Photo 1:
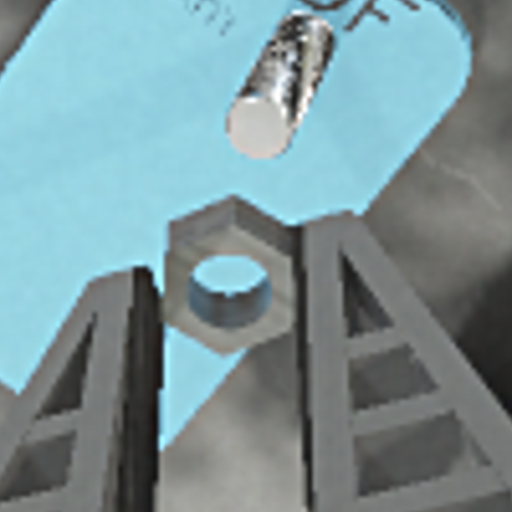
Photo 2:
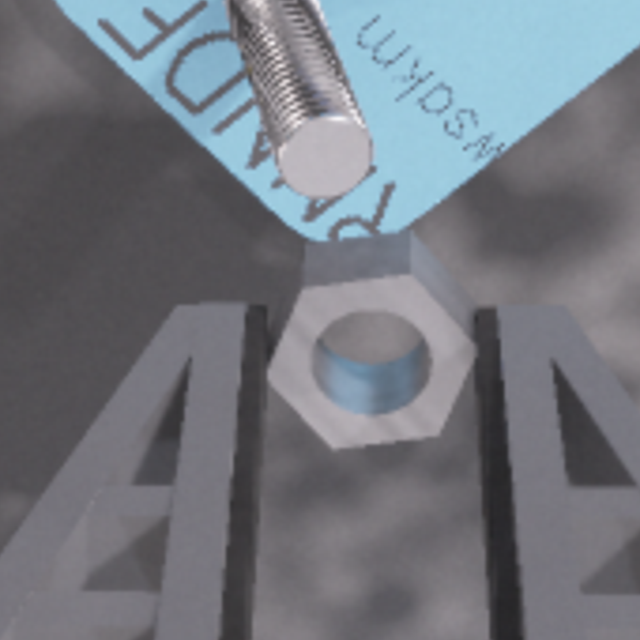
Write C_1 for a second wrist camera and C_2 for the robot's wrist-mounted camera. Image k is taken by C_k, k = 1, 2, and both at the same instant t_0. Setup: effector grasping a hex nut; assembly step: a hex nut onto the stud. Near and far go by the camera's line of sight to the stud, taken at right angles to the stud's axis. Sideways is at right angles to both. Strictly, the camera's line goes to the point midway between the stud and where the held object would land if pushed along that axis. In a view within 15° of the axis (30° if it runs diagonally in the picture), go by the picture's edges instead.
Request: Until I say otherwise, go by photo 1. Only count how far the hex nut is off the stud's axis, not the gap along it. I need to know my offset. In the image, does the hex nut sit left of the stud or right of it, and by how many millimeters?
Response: Right of it, 2.5 mm
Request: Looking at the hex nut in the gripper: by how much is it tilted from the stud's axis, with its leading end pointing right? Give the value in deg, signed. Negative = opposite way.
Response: -13
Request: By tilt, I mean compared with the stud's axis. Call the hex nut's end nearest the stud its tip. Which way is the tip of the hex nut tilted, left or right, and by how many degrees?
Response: Left, 13 degrees
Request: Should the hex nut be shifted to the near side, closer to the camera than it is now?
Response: Yes
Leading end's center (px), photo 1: [229, 257]
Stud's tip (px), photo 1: [258, 129]
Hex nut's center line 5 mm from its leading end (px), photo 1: [229, 291]
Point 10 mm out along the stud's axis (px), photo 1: [231, 180]
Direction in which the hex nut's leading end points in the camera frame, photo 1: [0.01, -0.39, 0.92]
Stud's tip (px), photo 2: [326, 159]
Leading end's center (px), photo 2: [371, 313]
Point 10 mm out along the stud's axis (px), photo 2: [360, 253]
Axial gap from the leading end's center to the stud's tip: 0.0189 m
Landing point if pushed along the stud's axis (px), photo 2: [306, 127]
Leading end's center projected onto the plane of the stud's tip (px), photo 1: [280, 152]
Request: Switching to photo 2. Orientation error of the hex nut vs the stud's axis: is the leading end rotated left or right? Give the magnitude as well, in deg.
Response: 10° right
